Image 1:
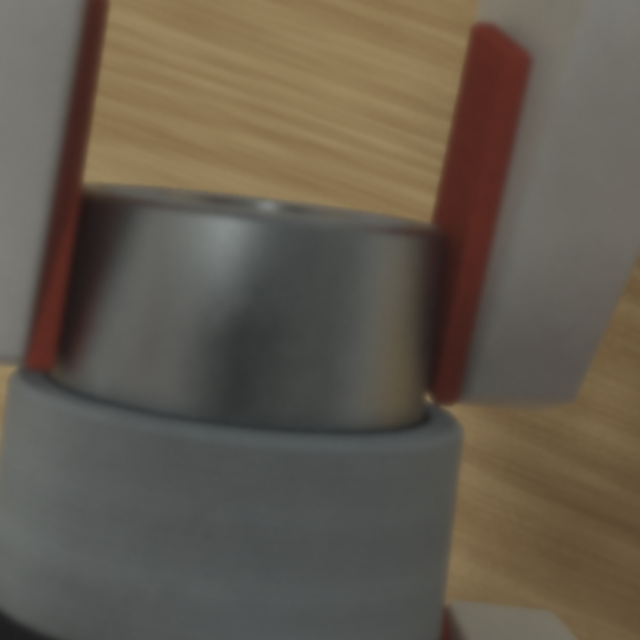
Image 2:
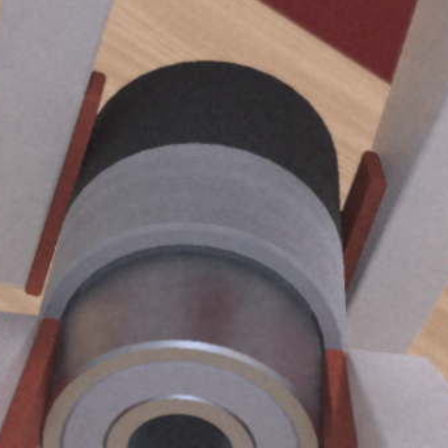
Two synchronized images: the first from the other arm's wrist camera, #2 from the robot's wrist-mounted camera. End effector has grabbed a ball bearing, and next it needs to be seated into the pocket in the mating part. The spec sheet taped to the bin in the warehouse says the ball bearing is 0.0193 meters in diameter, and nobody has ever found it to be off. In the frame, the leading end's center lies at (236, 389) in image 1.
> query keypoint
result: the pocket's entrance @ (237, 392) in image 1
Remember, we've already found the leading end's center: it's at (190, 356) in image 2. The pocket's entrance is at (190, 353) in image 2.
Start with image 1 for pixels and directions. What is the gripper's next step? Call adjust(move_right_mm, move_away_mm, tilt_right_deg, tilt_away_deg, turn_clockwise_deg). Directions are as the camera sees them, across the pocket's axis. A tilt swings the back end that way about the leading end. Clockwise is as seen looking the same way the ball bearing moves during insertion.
adjust(0.1, -0.1, 0, 0, 0)
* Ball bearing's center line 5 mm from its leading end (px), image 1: (247, 292)
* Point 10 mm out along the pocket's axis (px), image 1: (260, 198)
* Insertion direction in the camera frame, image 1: [-0.12, 0.99, -0.03]
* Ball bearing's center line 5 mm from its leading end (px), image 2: (185, 406)
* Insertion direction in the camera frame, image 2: [0.05, -0.43, 0.90]
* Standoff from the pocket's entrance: 0.2 mm
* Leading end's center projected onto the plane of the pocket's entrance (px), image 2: (191, 355)
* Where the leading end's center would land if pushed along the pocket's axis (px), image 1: (236, 391)
